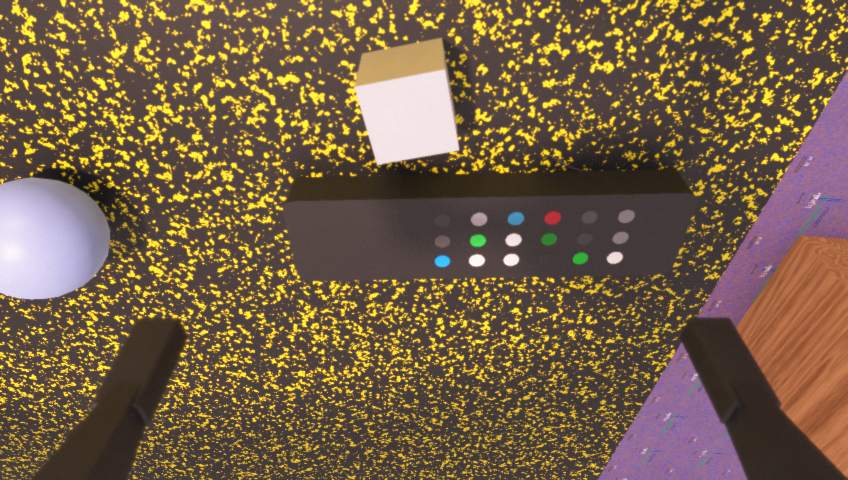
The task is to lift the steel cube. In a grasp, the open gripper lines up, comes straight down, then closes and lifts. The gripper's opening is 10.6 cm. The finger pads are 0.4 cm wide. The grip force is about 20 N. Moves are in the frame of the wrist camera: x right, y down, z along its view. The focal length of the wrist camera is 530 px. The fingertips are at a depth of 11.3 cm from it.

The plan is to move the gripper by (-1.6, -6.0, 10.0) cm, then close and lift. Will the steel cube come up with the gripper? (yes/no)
no

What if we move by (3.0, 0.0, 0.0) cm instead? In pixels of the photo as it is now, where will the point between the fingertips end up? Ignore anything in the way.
(574, 327)

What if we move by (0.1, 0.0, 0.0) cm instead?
(437, 327)

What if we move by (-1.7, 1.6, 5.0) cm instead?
(377, 352)
